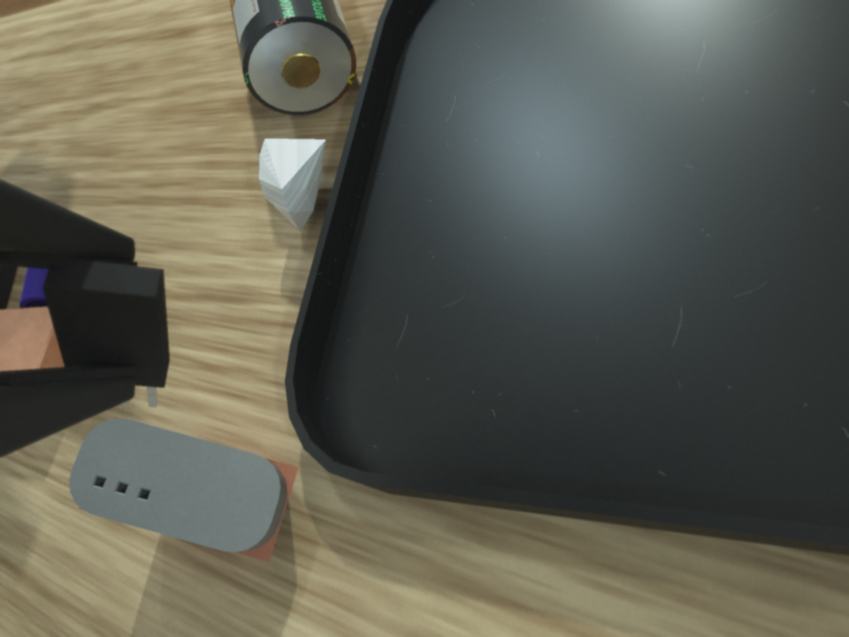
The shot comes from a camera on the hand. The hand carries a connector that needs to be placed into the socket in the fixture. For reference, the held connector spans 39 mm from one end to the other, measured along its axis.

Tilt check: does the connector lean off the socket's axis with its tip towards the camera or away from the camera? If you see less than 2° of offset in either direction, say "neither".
away
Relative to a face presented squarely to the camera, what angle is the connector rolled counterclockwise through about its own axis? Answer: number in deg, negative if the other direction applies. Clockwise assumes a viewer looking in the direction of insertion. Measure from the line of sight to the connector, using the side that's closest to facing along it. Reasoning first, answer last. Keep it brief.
Across its tip, its midline runs from [93, 399] to [157, 404]
Square to the camera, that would run from [93, 407] to [157, 395]
So it's rolled about 18° clockwise
=> -18
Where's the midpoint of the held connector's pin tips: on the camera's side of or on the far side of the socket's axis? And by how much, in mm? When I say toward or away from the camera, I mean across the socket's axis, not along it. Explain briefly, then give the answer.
Tip at [125, 401], socket at [121, 488]
Gap along the axis ≈ 24.2 mm
Pushed straight in, it lands at [161, 421]
Its miss has a component of 8.6 px towards the camera
Scale that way ≈ 4.45 px/mm
Offset = 8.6 / 4.45 = 1.9 mm
=> camera's side, 1.9 mm
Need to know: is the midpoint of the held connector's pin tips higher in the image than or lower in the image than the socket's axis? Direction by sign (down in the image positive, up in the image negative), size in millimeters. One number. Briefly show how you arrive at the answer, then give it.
Tip at [125, 401], socket at [121, 488]
Gap along the axis ≈ 24.2 mm
Pushed straight in, it lands at [161, 421]
Its miss has a component of 76.8 px up in the image
Scale that way ≈ 4.73 px/mm
Offset = 76.8 / 4.73 = 16.2 mm
=> -16.2
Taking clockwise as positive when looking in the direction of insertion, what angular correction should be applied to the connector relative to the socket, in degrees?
14°
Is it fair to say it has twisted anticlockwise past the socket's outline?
Yes
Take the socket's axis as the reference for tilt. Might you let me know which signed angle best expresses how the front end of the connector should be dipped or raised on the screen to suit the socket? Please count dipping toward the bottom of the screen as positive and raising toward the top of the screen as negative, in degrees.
-22°
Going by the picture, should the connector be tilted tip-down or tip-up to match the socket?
tip-up
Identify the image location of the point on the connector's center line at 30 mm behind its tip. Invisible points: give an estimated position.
[110, 310]
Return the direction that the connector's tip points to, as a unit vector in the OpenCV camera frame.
[-0.23, 0.58, 0.78]
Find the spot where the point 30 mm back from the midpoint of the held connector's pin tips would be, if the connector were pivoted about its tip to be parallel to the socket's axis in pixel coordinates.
[61, 367]
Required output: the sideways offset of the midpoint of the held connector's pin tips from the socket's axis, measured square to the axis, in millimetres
16.4 mm
